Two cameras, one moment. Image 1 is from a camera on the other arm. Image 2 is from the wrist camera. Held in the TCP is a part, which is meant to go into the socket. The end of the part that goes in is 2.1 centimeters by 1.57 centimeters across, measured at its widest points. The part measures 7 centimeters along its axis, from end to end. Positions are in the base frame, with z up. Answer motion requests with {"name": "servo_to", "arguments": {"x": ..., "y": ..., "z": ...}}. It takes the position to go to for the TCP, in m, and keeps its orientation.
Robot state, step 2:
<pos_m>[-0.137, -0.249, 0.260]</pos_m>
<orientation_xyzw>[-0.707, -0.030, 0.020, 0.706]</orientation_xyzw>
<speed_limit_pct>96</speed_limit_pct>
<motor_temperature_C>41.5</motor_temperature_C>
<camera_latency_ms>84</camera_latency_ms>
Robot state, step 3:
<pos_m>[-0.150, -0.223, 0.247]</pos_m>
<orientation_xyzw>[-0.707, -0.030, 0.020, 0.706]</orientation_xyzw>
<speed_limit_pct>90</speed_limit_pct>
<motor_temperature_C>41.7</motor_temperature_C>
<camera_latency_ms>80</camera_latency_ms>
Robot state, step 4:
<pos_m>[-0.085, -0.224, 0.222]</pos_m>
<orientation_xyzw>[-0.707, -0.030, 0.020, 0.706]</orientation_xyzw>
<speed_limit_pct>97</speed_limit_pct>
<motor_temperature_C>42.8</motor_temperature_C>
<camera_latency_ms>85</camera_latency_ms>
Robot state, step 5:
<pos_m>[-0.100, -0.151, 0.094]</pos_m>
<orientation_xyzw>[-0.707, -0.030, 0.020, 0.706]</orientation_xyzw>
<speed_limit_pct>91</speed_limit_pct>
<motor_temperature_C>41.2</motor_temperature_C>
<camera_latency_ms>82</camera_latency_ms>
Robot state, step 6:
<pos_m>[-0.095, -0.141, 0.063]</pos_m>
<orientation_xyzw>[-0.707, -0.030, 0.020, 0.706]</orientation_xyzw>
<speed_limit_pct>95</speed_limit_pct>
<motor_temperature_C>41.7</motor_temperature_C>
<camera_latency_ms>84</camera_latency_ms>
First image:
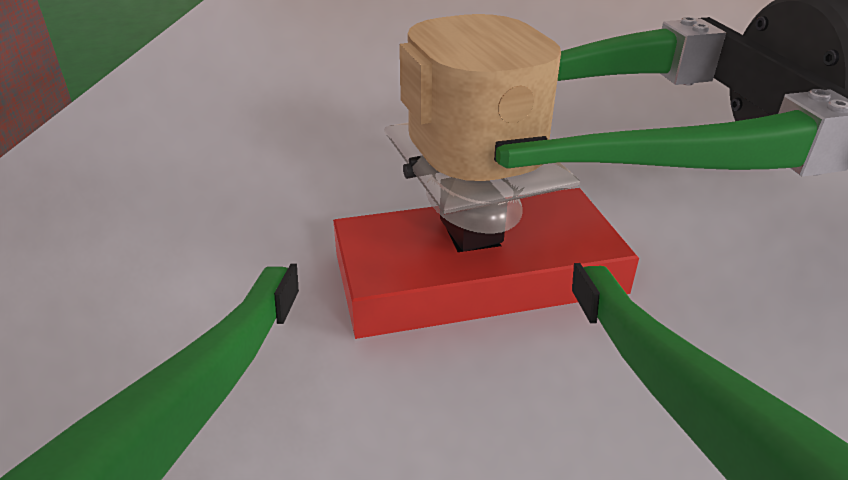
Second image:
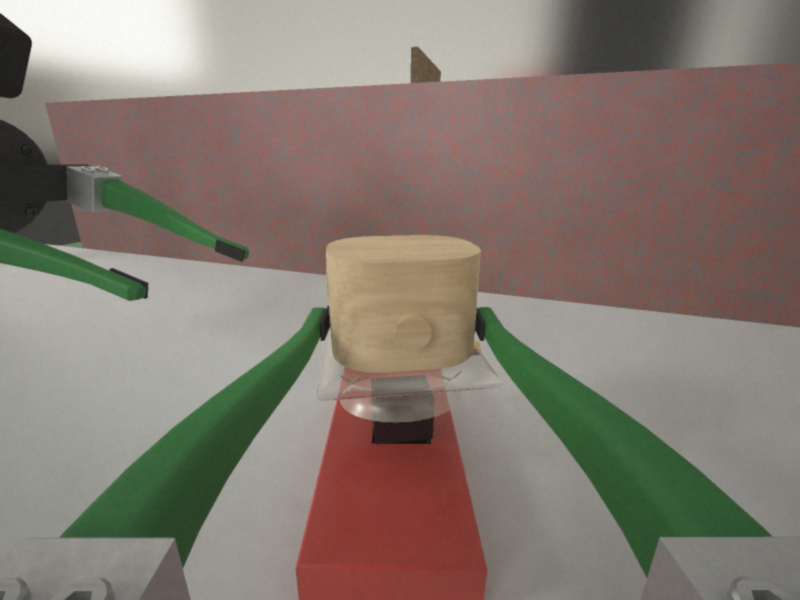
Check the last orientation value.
[-0.707, -0.030, 0.020, 0.706]
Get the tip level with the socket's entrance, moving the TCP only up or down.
{"name": "servo_to", "arguments": {"x": -0.095, "y": -0.141, "z": 0.063}}
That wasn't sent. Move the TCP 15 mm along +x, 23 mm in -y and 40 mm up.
{"name": "servo_to", "arguments": {"x": -0.080, "y": -0.164, "z": 0.103}}
